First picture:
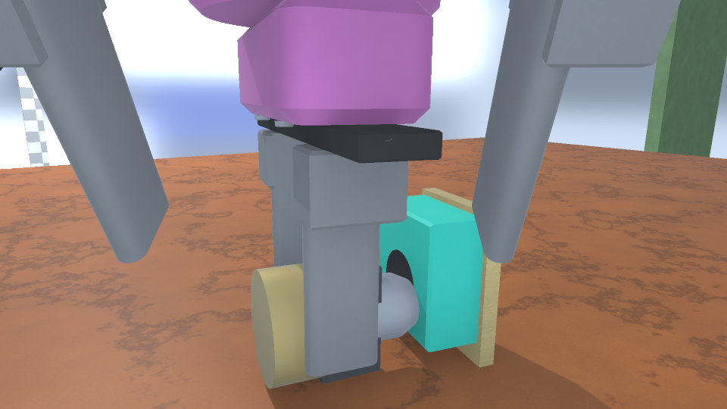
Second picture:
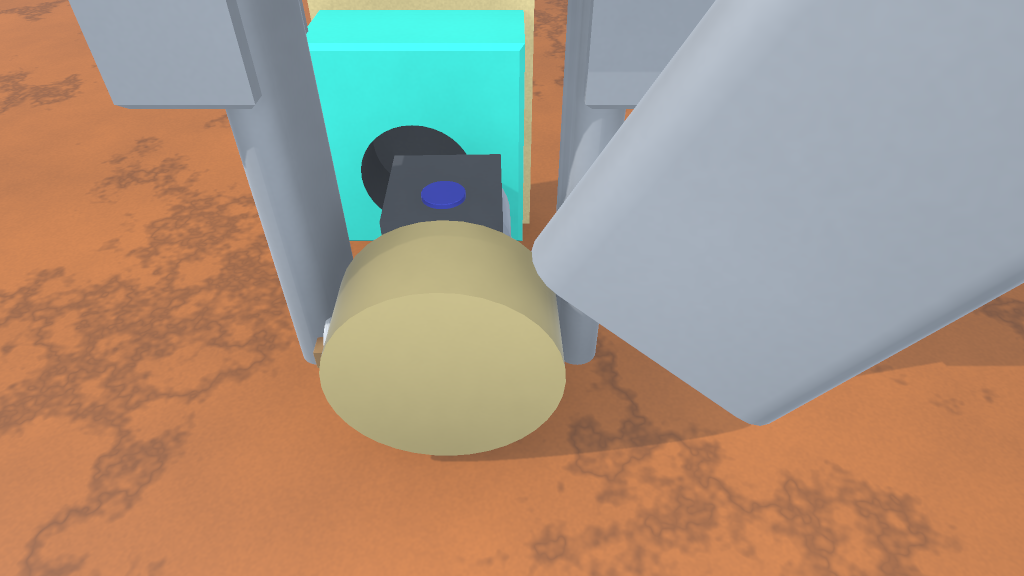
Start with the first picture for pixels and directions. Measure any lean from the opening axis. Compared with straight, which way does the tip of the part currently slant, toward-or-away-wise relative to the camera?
Away from the camera
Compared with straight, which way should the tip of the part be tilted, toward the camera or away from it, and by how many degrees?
Toward the camera, 2°
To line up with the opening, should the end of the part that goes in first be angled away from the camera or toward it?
toward
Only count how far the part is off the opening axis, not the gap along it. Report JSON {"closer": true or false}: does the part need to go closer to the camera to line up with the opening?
{"closer": false}
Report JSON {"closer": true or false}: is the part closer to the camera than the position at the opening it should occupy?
{"closer": true}
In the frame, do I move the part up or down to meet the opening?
up
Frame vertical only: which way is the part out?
Toward the bottom
